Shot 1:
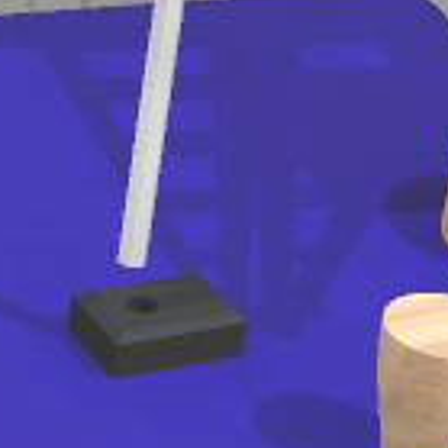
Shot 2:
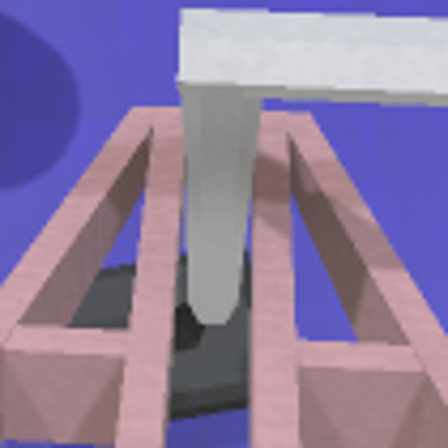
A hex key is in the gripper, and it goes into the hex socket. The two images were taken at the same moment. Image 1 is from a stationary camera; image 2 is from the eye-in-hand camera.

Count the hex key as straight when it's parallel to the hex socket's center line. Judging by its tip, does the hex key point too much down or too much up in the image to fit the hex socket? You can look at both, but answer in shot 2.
up
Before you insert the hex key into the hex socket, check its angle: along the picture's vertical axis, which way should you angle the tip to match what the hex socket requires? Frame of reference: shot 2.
Down
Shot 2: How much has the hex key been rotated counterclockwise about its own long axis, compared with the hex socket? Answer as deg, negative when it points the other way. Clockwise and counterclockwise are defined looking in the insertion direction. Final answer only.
-13
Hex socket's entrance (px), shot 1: (142, 305)
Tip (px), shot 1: (131, 262)
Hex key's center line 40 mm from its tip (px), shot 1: (162, 51)
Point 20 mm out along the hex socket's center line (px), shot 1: (159, 205)
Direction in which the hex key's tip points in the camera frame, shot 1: [-0.01, 0.85, 0.53]
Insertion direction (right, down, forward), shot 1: [-0.01, 0.82, 0.57]
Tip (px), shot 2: (212, 303)
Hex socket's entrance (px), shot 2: (179, 328)
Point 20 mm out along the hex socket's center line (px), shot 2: (177, 285)
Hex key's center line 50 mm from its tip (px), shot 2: (218, 187)
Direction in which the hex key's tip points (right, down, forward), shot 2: [0.05, 0.32, 0.95]
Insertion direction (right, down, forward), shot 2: [0.05, 0.36, 0.93]
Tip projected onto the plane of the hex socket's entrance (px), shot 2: (212, 322)
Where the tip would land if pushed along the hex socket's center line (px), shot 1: (123, 308)
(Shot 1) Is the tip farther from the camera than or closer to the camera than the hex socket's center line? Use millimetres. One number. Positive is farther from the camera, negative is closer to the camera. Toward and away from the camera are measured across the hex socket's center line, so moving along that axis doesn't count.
-1.9
